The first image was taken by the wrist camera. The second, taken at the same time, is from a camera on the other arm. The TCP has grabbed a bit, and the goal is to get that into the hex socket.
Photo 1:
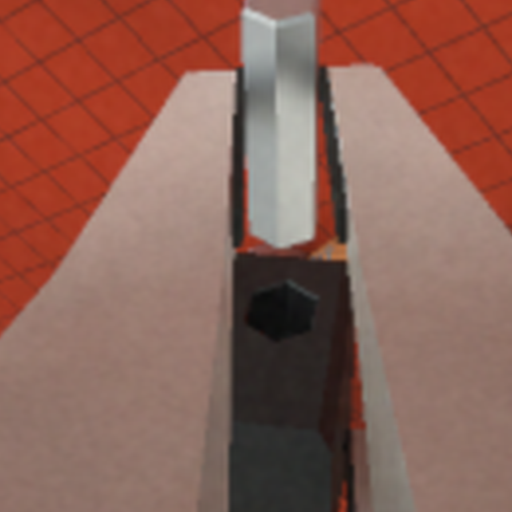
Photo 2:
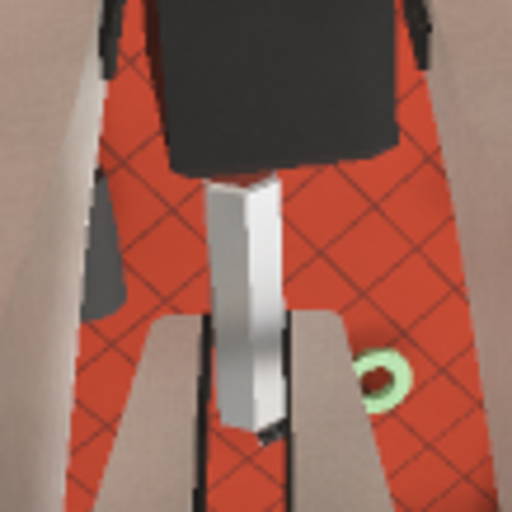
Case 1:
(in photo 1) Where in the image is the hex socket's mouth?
(281, 310)
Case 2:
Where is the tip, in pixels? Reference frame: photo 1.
(283, 225)
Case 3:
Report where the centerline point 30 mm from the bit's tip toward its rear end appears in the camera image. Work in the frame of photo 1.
(281, 49)
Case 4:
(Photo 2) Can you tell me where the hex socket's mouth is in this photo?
(239, 99)
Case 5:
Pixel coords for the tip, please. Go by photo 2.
(240, 170)
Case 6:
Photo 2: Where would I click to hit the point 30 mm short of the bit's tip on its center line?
(248, 369)
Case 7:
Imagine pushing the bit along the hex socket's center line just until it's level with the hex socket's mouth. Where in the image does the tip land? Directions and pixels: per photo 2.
(234, 81)
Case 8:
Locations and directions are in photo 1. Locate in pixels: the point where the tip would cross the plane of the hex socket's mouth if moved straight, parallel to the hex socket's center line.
(285, 279)
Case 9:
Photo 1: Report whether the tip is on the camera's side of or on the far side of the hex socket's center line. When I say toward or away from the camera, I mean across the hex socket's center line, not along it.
far side
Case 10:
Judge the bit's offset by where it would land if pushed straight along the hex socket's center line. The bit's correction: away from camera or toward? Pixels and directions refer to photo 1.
Toward the camera.
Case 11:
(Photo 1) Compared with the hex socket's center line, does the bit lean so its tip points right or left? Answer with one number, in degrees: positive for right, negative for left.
-1
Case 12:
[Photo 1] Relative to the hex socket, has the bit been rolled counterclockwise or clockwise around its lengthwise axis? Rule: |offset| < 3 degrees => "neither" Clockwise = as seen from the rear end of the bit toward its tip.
neither
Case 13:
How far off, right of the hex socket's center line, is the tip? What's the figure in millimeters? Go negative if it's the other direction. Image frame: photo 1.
0.7
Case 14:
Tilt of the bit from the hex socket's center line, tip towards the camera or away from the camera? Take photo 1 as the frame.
towards
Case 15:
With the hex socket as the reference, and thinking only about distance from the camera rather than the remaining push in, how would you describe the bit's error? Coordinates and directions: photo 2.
Further from the camera than the target
